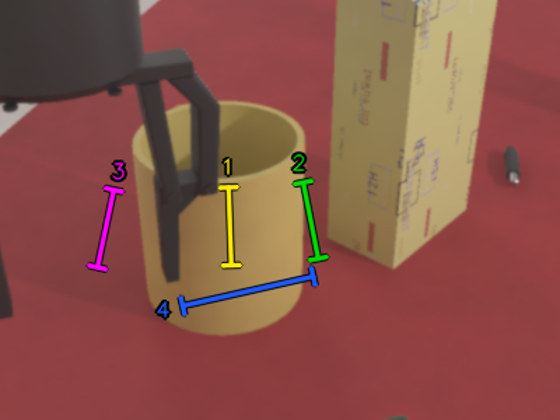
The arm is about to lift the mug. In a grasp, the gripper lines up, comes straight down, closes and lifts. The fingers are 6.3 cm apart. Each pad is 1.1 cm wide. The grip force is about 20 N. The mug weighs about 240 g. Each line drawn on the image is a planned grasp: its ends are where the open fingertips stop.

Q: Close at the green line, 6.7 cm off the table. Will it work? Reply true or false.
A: false
